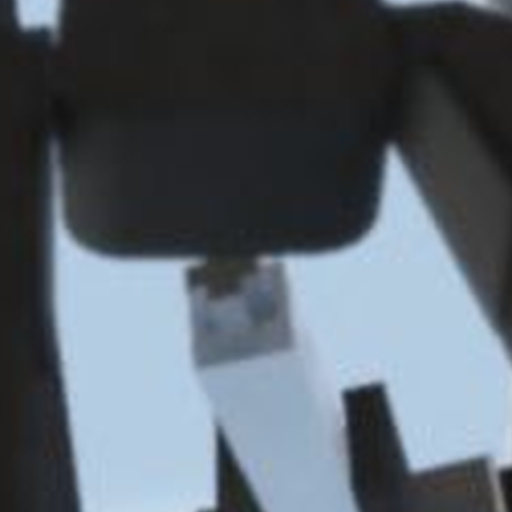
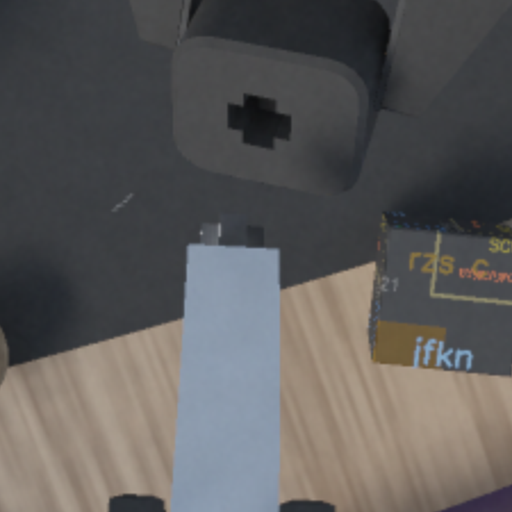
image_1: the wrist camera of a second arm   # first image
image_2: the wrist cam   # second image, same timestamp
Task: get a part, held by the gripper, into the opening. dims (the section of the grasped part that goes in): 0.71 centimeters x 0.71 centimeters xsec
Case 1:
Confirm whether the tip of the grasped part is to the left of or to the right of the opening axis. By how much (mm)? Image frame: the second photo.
Right, 2.2 mm
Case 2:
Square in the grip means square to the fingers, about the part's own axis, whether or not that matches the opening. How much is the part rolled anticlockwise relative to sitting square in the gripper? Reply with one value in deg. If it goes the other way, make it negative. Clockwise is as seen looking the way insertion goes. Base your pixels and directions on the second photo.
-3
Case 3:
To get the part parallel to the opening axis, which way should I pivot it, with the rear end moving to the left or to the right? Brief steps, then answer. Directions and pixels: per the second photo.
Tip at [231, 233]
30 mm back along its center line: [224, 454]
If it were straight, that would be at [143, 439]
The difference has a component of 79.5 px to the right
At about 10.1 px/mm, that's 79.5 / 10.1 = 7.9 mm
Its rear end leans asin(7.9 / 30) = 15° that way, so its tip points to the left
Answer: Left
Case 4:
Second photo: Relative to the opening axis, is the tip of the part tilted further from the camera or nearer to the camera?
Further
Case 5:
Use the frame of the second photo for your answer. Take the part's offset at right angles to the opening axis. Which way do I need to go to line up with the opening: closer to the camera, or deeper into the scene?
Closer to the camera.
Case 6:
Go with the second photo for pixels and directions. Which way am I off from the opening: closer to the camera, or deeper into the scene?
Deeper into the scene.
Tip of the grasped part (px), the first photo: [221, 270]
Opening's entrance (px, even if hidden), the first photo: [209, 168]
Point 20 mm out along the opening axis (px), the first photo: [204, 315]
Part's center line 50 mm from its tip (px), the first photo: [320, 503]
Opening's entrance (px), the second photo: [259, 122]
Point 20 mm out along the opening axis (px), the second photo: [211, 232]
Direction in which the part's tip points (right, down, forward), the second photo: [0.10, -0.69, 0.72]
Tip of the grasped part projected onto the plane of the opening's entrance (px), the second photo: [269, 142]
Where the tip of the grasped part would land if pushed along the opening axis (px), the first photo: [226, 144]
